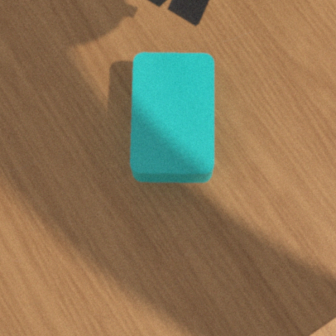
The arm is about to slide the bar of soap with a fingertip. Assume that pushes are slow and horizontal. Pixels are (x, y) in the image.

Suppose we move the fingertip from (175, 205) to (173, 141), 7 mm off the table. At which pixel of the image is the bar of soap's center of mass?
(173, 117)

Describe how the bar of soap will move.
It slides along with almost no turn.
